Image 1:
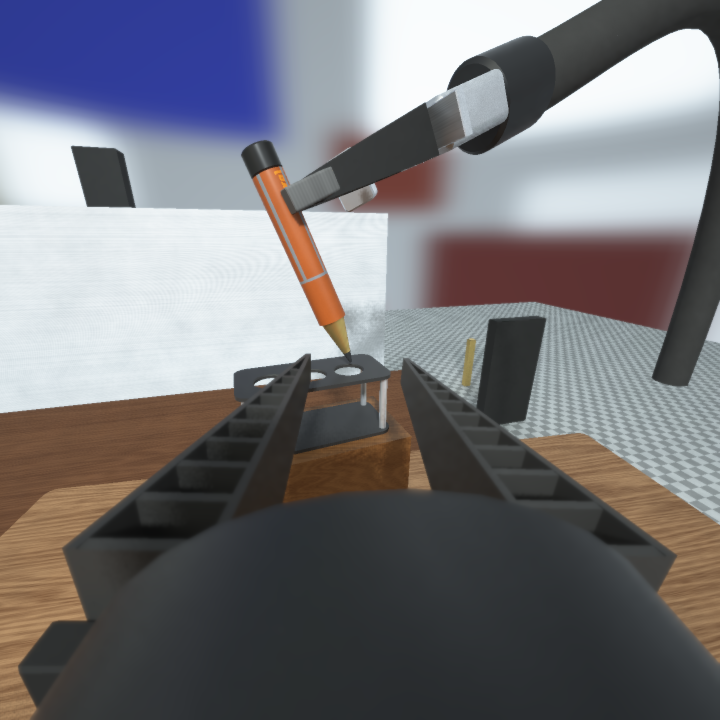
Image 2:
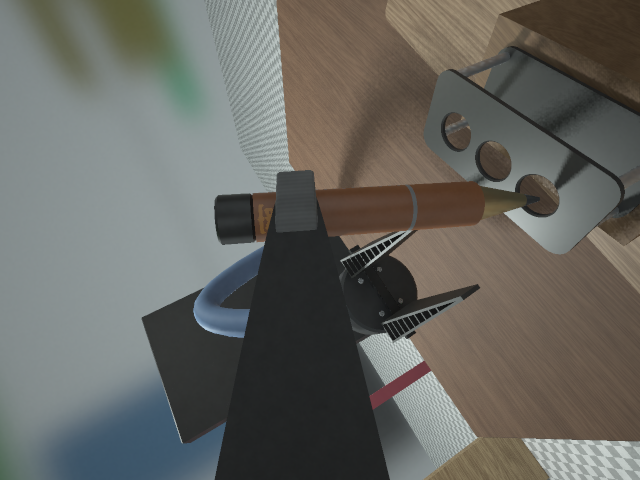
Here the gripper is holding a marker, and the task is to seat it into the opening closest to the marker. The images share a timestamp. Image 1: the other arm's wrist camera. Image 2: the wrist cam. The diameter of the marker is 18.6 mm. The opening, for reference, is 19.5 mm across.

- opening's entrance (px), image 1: (348, 369)
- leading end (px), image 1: (350, 361)
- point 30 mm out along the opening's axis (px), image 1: (347, 326)
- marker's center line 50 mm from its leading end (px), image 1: (320, 293)
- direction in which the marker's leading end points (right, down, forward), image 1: [0.37, 0.86, 0.34]
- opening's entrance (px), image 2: (535, 196)
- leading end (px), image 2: (538, 199)
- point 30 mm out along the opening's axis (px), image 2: (486, 223)
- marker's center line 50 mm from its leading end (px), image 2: (430, 206)
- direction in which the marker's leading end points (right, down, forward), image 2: [0.98, -0.08, 0.16]
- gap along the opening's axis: 4 mm
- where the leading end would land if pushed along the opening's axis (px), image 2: (544, 195)
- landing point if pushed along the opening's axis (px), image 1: (351, 367)
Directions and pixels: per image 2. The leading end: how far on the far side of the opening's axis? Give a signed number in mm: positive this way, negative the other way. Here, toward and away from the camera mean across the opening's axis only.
-4
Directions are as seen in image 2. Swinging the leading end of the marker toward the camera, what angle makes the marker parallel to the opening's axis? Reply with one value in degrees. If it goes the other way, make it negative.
-1
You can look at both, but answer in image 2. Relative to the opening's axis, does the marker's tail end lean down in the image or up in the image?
up
